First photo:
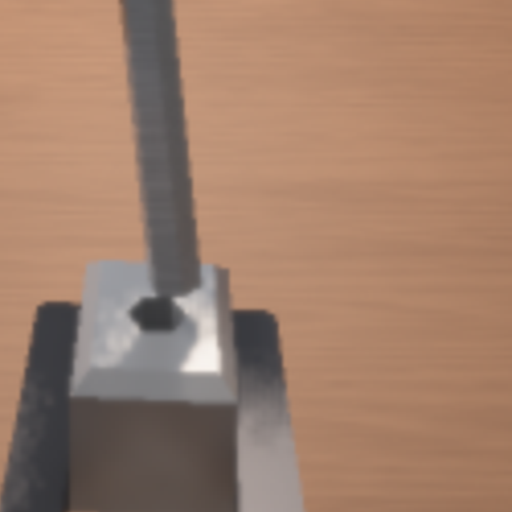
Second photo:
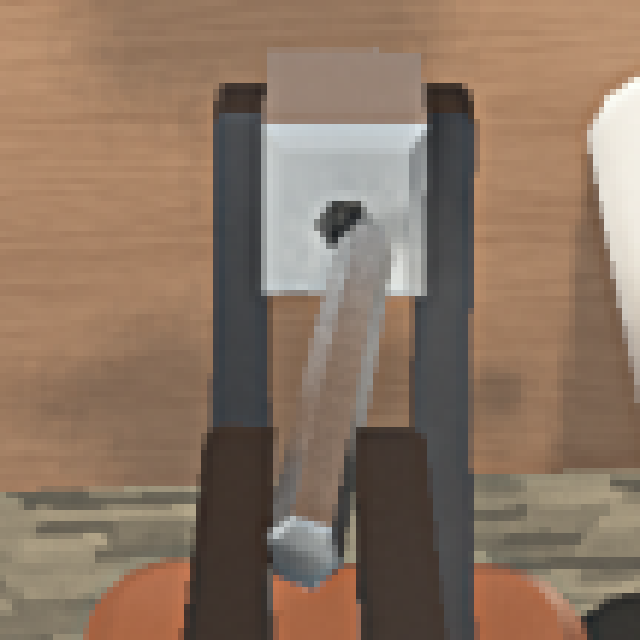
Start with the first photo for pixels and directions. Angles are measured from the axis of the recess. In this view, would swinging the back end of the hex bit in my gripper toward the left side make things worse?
Yes
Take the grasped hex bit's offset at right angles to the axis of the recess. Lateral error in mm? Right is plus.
1.9 mm
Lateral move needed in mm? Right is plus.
-1.9 mm
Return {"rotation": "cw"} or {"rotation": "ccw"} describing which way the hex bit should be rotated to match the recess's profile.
{"rotation": "ccw"}
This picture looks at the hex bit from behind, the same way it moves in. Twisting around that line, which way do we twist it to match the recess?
Counterclockwise.
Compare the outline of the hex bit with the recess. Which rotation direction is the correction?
Counterclockwise
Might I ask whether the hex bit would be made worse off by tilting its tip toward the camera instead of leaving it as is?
Yes
